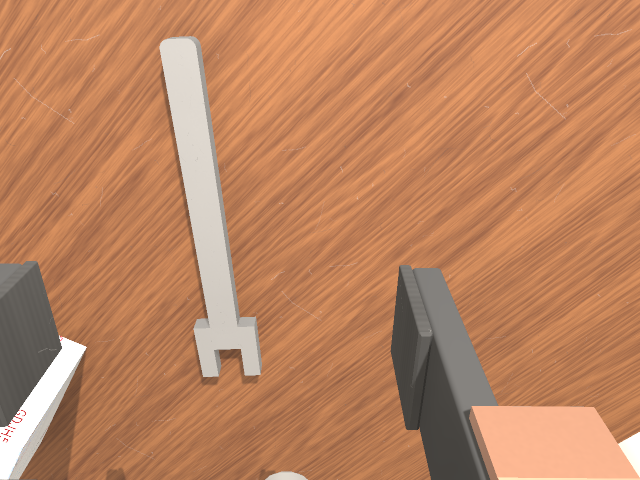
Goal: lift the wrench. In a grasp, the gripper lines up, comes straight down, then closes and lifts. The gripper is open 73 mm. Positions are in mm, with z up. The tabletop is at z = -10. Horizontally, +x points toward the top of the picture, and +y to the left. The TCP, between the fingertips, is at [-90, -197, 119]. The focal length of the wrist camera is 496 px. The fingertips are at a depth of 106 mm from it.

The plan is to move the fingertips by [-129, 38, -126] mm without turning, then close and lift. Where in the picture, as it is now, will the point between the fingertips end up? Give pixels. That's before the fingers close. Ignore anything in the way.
[214, 366]

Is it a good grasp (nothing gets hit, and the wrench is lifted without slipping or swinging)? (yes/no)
yes
